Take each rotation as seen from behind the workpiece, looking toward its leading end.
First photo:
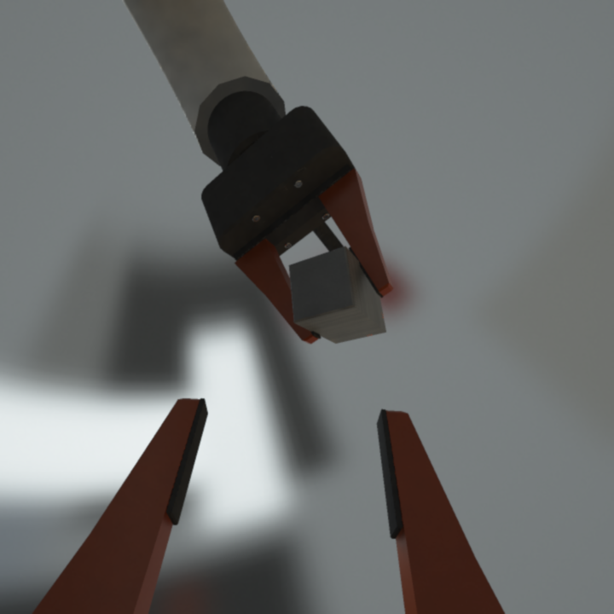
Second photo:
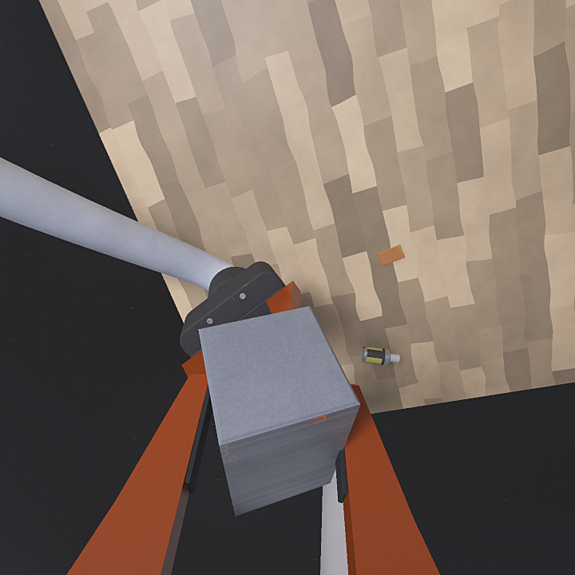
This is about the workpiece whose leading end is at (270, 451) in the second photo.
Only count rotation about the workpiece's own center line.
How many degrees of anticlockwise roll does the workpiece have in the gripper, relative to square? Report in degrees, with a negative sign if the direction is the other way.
20.2
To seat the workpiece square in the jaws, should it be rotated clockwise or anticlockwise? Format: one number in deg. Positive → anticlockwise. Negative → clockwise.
-20.2
